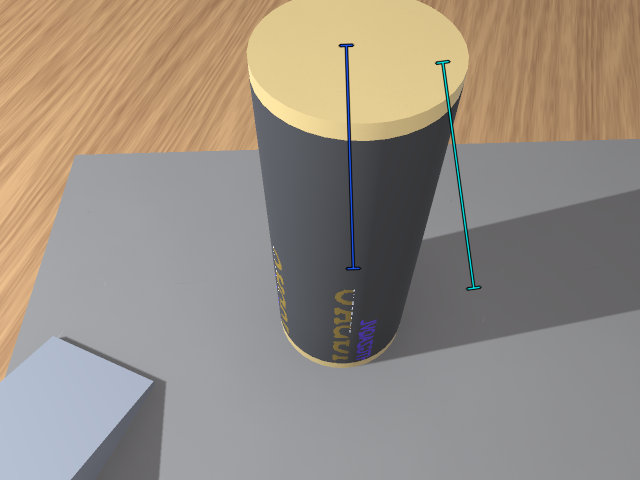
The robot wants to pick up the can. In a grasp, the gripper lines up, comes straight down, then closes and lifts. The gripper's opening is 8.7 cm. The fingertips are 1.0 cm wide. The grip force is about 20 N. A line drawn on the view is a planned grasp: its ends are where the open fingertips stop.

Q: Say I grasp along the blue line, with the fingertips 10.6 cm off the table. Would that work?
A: Yes
